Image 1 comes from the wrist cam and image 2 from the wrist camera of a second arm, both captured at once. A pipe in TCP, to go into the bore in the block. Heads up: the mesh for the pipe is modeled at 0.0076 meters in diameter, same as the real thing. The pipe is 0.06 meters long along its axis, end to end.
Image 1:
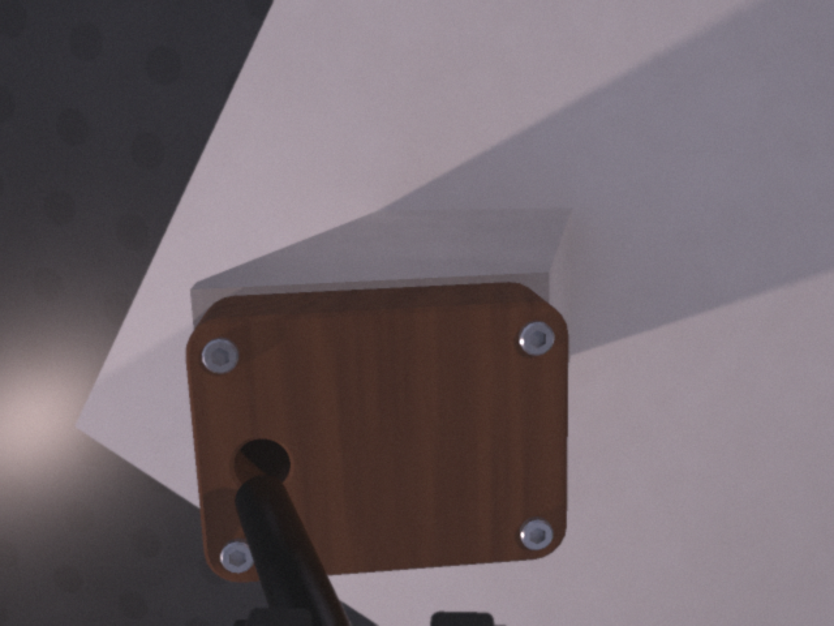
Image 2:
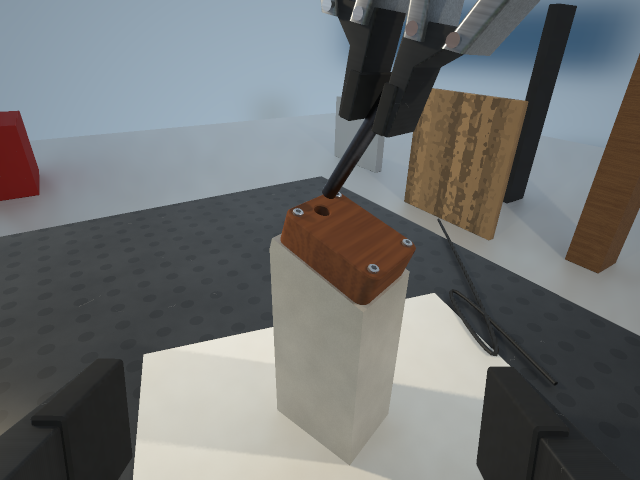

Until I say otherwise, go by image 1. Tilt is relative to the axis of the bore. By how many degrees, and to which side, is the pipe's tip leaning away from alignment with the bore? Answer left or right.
14.4 degrees, left
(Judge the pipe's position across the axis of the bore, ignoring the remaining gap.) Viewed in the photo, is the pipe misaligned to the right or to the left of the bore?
Right
